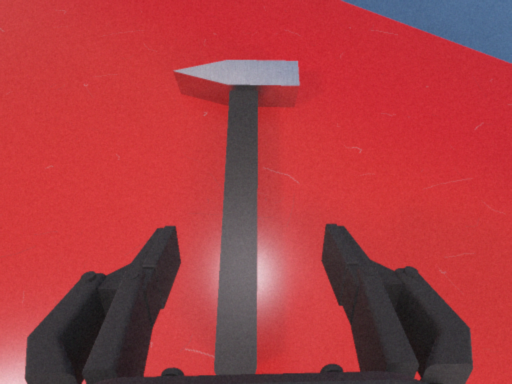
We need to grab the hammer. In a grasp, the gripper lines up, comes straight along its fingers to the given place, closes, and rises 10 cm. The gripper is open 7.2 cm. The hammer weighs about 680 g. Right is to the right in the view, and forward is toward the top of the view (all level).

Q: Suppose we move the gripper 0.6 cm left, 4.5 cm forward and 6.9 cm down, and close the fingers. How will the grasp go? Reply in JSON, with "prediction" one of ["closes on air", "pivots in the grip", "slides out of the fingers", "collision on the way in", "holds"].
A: {"prediction": "pivots in the grip"}

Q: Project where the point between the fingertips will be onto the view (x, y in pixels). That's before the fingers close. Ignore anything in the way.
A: (243, 202)

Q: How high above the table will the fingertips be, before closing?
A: 1.2 cm
